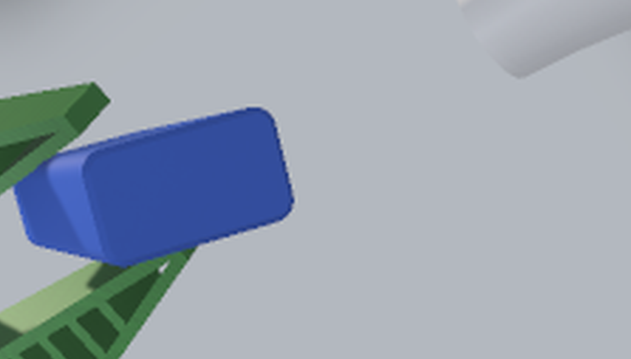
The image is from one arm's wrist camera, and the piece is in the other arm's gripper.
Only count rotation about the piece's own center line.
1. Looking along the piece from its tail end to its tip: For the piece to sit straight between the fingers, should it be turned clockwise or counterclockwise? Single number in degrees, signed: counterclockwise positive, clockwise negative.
-26.4
